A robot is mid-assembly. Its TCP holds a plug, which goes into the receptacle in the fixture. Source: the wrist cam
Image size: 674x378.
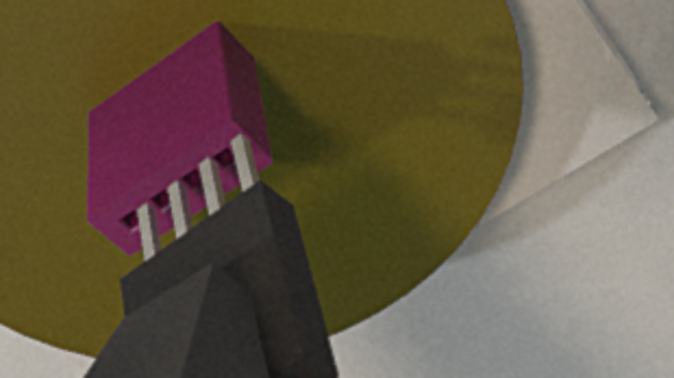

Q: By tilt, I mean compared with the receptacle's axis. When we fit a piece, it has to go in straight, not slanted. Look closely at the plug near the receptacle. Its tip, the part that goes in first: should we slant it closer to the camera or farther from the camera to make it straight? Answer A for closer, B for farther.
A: B
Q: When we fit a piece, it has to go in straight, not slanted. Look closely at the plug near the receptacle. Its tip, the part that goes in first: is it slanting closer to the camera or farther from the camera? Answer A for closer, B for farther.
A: A
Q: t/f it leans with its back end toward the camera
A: false
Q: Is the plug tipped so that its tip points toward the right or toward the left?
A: Its tip points toward the left.
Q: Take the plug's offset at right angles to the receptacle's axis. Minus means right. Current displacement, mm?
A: -2 mm
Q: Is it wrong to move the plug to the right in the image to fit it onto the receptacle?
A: Yes
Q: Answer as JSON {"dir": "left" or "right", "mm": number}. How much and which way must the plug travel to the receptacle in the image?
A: {"dir": "left", "mm": 2}
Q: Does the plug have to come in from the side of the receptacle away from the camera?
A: No
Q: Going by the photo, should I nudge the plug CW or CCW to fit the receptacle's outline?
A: Nudge it 3° CW.
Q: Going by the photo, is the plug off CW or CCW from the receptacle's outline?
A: It's off 3° CCW.
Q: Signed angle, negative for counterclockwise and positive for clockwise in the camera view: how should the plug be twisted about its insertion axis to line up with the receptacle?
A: 3°
